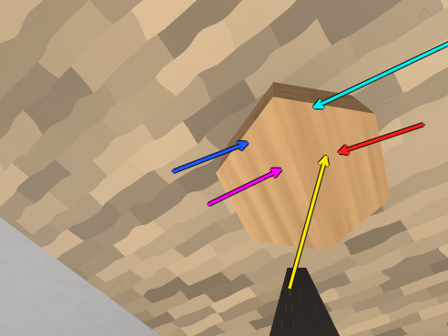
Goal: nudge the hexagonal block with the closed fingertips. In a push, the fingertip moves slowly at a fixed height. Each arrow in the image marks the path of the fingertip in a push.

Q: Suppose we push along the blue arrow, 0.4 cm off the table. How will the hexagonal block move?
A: It slides, and turns clockwise by about 20° (seen from above).
